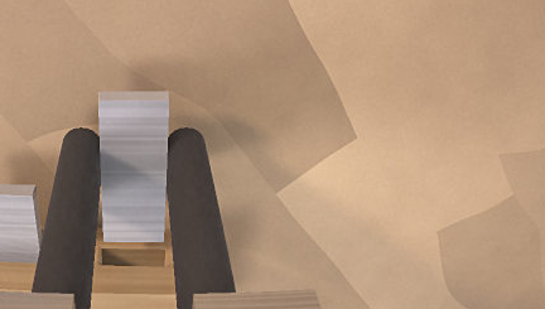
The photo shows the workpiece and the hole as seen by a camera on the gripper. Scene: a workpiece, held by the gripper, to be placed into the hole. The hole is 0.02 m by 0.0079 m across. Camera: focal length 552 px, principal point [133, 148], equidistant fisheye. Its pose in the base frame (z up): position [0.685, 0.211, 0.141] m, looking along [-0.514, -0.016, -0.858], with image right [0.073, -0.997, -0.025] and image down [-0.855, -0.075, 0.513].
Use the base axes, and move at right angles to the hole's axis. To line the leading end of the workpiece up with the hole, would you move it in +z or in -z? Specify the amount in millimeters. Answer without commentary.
0 mm
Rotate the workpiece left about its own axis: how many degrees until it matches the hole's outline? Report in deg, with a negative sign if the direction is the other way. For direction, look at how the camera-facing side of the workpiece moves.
1
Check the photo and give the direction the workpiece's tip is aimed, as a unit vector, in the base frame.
[-1.00, -0.07, 0.00]
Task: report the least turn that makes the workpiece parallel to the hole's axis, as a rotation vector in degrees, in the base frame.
[0, 0, 0]
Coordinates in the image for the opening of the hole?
[133, 255]
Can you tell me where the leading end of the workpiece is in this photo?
[133, 236]
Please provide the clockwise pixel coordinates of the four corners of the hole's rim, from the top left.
[101, 246], [165, 247], [166, 264], [99, 263]
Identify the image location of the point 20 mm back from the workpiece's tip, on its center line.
[133, 180]
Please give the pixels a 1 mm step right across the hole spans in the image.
3.3
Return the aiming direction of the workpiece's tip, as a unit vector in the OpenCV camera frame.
[0.00, 0.86, 0.51]
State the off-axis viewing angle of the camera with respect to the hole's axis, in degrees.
48
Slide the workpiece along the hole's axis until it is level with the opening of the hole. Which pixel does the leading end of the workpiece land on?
[133, 256]
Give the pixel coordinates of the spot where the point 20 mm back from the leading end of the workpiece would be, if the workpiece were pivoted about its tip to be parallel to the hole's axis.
[133, 180]
